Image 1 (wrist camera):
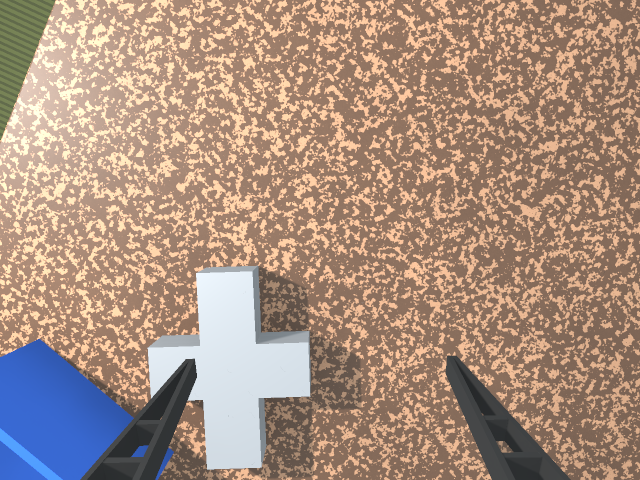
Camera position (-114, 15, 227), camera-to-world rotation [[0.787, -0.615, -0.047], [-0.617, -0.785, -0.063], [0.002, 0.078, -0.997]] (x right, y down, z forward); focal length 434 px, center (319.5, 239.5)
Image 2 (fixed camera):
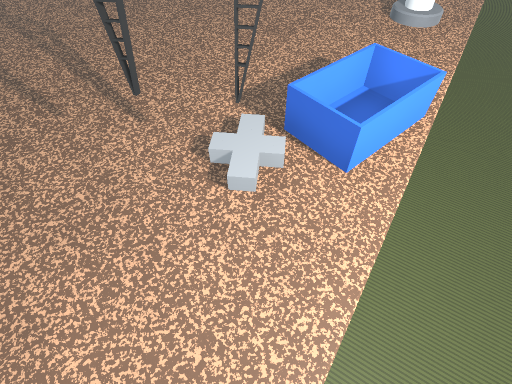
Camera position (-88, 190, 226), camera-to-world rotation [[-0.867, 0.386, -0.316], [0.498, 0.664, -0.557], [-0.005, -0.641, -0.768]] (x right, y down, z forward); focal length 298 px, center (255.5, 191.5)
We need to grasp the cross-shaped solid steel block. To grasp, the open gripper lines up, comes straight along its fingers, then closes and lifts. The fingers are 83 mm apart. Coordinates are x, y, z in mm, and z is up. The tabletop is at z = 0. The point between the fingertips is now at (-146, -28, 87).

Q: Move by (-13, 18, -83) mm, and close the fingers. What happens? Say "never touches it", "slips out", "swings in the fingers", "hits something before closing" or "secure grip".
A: swings in the fingers

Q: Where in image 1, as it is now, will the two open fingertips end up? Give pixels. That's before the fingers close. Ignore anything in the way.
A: (199, 297) and (359, 295)

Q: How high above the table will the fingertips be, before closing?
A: 4 mm
